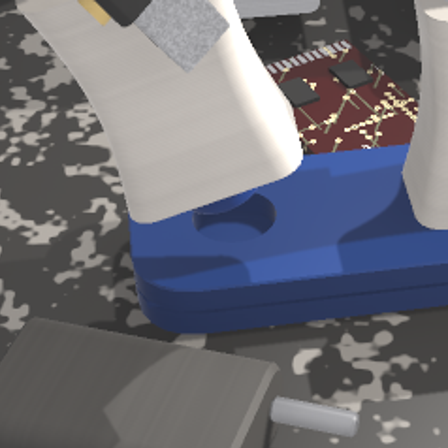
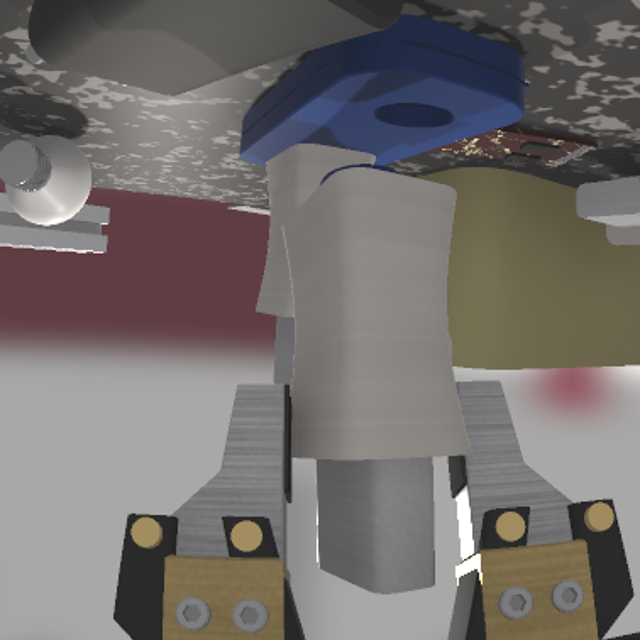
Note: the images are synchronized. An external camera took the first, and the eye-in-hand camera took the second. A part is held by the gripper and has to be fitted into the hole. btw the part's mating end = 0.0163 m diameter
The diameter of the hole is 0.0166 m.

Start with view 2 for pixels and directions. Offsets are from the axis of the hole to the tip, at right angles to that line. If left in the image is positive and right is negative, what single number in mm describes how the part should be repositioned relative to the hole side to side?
-9.0 mm

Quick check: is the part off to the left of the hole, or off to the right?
It's off to the left.

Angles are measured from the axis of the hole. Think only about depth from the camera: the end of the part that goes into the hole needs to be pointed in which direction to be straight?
Toward the camera

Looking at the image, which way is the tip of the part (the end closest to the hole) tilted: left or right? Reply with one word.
left

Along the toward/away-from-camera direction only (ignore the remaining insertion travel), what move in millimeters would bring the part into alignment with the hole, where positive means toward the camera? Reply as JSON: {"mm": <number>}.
{"mm": -7.3}

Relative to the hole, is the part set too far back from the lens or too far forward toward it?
Too far forward toward the lens, 7.3 mm.

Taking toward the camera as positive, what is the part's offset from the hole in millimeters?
7.3 mm
